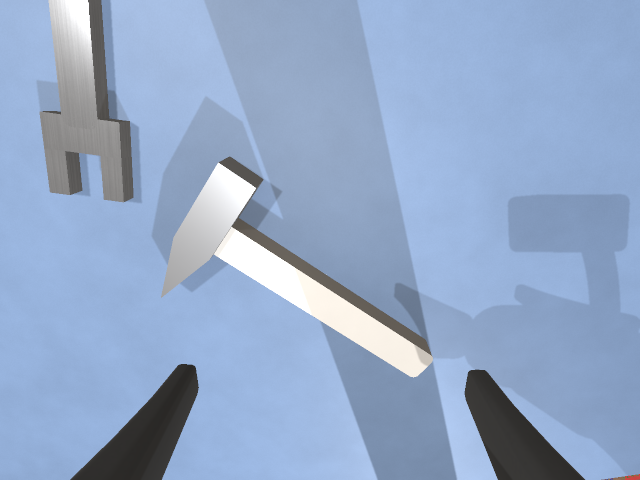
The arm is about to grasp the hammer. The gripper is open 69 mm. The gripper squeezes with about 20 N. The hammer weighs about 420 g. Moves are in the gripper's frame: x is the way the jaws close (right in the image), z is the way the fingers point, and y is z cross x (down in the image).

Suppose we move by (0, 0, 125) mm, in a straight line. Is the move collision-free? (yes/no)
yes

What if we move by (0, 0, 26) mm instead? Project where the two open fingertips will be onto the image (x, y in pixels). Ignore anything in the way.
(224, 322) and (438, 325)

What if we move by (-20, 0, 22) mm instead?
(157, 327) and (376, 330)
